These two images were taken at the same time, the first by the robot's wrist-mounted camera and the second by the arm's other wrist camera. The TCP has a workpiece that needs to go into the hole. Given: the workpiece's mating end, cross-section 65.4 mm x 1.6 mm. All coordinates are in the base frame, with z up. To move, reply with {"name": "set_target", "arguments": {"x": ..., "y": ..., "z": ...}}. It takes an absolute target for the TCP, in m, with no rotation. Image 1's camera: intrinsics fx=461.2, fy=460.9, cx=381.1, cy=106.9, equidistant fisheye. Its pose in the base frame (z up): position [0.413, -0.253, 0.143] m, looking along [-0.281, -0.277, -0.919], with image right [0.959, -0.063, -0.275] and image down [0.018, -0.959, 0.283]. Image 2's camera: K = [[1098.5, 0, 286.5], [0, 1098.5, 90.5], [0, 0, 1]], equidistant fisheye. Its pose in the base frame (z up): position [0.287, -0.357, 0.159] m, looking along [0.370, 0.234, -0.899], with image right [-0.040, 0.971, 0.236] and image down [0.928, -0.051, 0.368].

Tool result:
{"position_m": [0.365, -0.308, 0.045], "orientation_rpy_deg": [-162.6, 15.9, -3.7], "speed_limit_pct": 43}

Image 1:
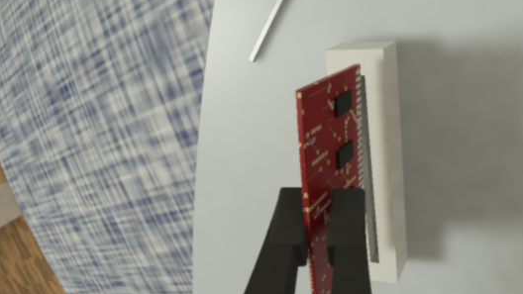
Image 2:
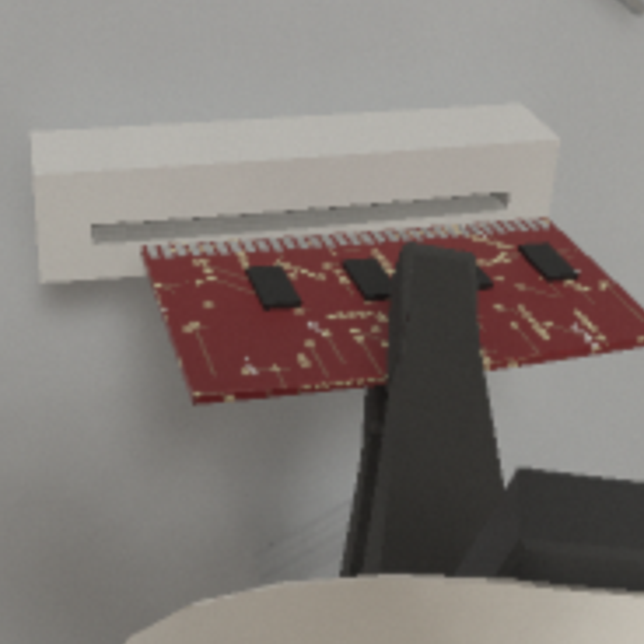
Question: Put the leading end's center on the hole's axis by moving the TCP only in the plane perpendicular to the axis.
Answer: {"name": "set_target", "arguments": {"x": 0.365, "y": -0.314, "z": 0.045}}
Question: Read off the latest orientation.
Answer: [-162.6, 15.9, -3.7]
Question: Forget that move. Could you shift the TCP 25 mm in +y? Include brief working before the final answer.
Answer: Now at [0.365, -0.308, 0.045]
Move by [0.000, 0.025, 0.000]
x: 0.365 + 0.000 = 0.365
y: -0.308 + 0.025 = -0.283
z: 0.045 + 0.000 = 0.045
=> {"name": "set_target", "arguments": {"x": 0.365, "y": -0.283, "z": 0.045}}
